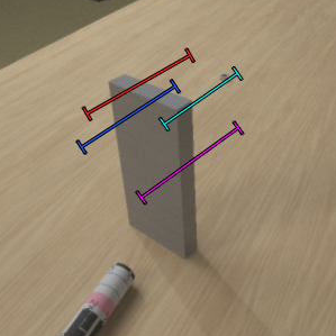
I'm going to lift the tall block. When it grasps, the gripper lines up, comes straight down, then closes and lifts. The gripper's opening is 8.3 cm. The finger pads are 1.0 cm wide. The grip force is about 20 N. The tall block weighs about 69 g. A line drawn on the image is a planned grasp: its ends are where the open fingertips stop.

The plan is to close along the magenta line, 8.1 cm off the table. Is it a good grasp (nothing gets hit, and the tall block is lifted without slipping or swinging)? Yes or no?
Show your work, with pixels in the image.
Open fingertips: (141, 197) and (238, 127)
Way in: clear.
The fingers overlap it by 3.4 cm from their tips.
Width at the pads: 0.7 cm
Once gripped, the pads press on it head-on.
Weight: about 69 g
Center of mass: (156, 171), 2.7 cm horizontally from the middle of where it's gripped
The pads can hold that.
Answer: Yes
